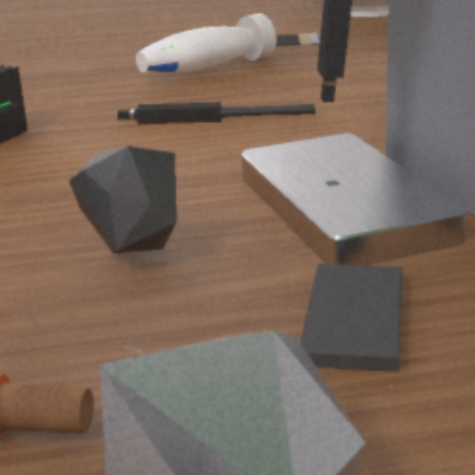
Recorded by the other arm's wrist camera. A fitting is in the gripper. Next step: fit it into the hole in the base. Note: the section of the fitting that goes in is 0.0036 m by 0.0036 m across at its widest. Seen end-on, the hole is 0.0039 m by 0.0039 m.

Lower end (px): (327,100)
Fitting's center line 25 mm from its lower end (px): (336,15)
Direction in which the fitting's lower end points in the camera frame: [-0.08, 0.90, 0.43]
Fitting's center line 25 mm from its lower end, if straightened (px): (326,14)
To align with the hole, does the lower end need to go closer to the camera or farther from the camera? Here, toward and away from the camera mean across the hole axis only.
Closer
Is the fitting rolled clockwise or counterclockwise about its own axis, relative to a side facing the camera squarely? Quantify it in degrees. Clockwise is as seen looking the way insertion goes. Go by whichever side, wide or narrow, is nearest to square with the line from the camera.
Hard to tell from this view: somewhere between 3 degrees clockwise and 60 degrees counterclockwise. I'd look again from closer, or from another side.
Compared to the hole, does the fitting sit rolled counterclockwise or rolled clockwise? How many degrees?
Unclear from this view: somewhere between 44 degrees clockwise and 19 degrees counterclockwise. A closer look or another angle would help.
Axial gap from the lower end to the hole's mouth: 24.9 mm
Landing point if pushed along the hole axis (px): (328,179)
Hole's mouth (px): (332,183)
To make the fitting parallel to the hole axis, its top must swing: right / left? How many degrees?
Left, 6 degrees
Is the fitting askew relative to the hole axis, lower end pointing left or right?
Left
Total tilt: 7 degrees
